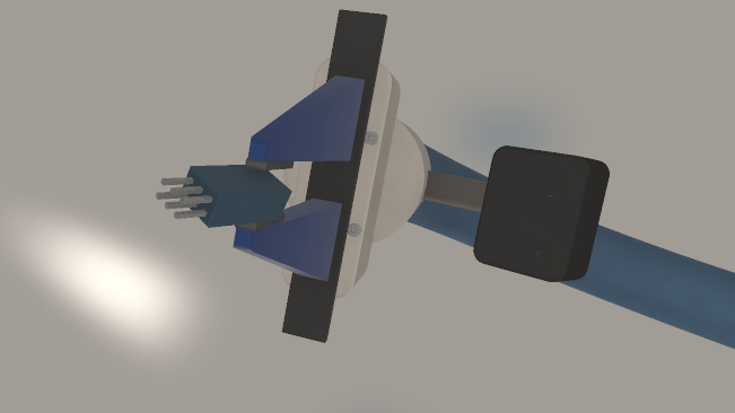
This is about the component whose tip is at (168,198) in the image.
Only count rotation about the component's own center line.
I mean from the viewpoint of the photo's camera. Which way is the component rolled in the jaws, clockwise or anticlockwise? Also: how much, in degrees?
Clockwise, 23 degrees
